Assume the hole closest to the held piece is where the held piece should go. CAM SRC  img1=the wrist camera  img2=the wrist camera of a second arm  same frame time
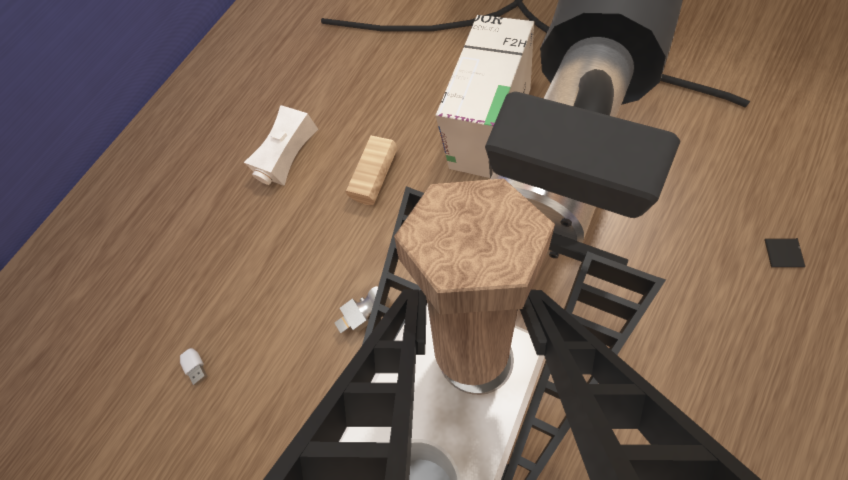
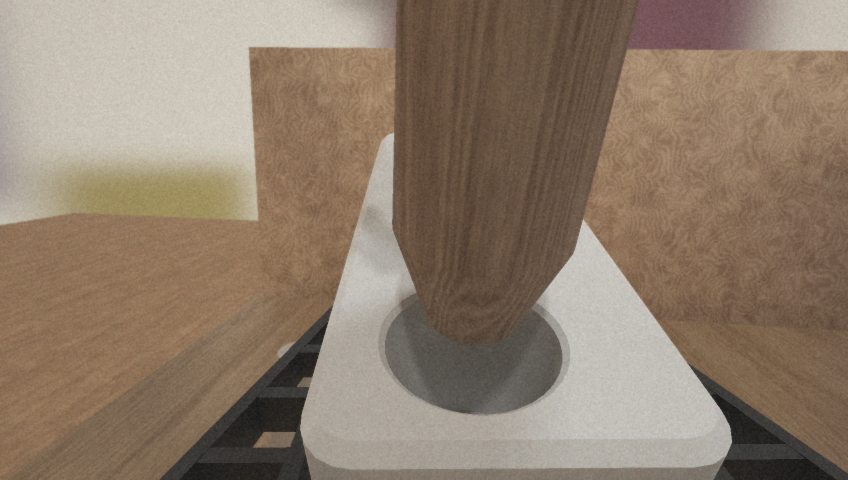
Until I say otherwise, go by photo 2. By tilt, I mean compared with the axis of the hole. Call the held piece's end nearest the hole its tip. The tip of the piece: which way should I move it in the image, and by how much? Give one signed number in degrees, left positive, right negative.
-3°

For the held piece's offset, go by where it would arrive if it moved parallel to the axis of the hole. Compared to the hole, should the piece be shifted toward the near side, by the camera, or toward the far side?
Toward the near side, 4.5 mm.
